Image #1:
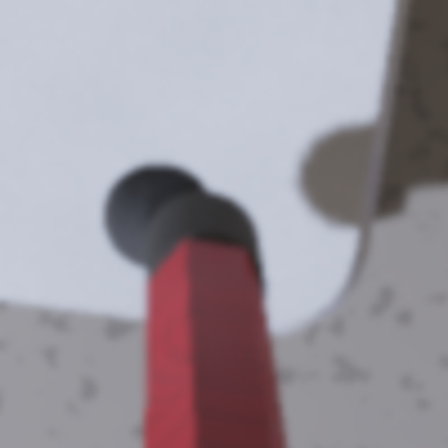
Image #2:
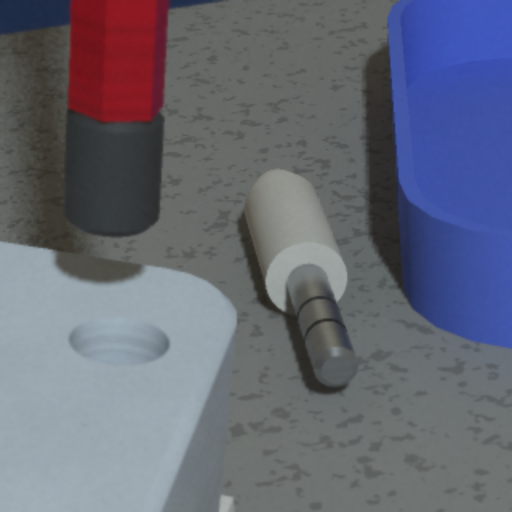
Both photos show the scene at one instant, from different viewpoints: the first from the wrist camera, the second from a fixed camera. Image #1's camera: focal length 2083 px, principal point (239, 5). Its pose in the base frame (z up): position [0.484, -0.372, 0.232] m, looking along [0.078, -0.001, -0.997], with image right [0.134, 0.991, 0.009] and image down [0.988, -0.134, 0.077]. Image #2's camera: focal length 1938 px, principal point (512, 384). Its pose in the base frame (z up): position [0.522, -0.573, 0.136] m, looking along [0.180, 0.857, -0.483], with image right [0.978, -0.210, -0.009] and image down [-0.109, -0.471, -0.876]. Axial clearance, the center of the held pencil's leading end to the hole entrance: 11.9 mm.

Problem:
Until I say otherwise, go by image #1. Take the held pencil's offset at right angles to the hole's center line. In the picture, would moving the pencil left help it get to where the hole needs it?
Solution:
Yes
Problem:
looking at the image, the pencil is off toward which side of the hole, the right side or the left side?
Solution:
the right side
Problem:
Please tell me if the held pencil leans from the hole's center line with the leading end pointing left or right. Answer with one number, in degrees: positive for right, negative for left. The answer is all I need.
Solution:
-3
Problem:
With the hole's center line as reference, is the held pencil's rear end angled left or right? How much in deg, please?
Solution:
3° right
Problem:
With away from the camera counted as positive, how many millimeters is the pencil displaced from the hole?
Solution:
-2.4 mm
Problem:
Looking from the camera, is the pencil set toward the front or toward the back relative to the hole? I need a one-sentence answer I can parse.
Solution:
It is set toward the front.
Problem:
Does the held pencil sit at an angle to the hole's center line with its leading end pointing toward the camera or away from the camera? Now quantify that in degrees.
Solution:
1° away
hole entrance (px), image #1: (159, 217)
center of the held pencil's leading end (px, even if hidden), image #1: (202, 241)
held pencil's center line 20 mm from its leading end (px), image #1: (208, 325)
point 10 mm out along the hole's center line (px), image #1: (153, 254)
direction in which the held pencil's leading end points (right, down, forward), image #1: [-0.04, -0.22, 0.98]
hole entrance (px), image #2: (119, 341)
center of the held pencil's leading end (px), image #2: (111, 222)
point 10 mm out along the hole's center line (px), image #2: (124, 258)
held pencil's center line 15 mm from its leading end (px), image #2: (116, 88)
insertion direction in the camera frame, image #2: [-0.15, 0.86, 0.49]
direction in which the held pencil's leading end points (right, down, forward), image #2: [-0.13, 0.89, 0.44]
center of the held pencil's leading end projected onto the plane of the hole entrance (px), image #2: (106, 320)
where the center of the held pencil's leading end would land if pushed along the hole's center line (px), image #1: (205, 198)
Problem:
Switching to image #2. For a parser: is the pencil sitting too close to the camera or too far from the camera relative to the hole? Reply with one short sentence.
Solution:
It is too far from the camera.
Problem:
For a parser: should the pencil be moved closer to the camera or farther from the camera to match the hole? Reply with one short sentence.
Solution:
It should be moved closer to the camera.
